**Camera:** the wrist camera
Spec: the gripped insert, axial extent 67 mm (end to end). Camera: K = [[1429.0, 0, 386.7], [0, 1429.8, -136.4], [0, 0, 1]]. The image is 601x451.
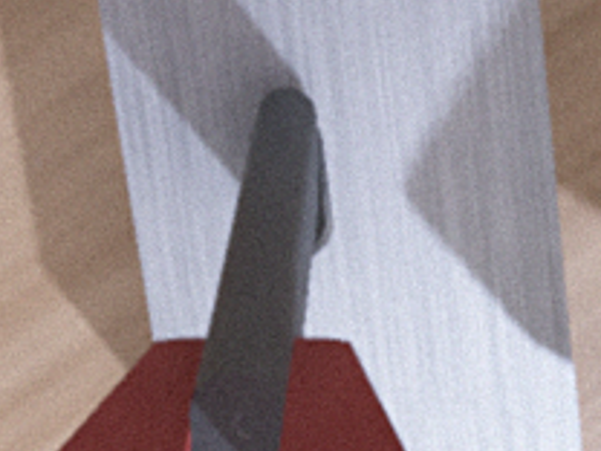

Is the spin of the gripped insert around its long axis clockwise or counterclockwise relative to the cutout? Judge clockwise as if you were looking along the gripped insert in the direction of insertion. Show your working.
Across its tip, its midline runs from (257, 157) to (318, 157)
Matched to the cutout, that would run from (257, 160) to (317, 154)
So it's rolled about 6° clockwise
Answer: Clockwise
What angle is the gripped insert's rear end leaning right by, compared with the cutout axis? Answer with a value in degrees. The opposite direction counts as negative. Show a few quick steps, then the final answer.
Tip at (287, 157)
50 mm back along its center line: (254, 367)
If it were straight, that would be at (335, 353)
The difference has a component of 82.8 px left
At about 10.01 px/mm, that's 82.8 / 10.01 = 8.3 mm
Its rear end leans asin(8.3 / 50) = 10° that way, so its tip points right
Answer: -10
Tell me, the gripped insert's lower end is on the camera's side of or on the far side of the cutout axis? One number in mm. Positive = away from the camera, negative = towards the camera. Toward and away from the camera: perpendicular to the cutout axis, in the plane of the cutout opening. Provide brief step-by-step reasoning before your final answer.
Tip at (287, 157), cutout at (291, 186)
Gap along the axis ≈ 1.0 mm
Pushed straight in, it lands at (287, 154)
Its miss has a component of 31.7 px towards the camera
Scale that way ≈ 6.83 px/mm
Offset = 31.7 / 6.83 = 4.6 mm
Answer: -4.6
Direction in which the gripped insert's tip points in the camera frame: [0.00, -0.22, 0.97]
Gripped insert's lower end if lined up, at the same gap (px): (291, 189)
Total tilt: 10 deg
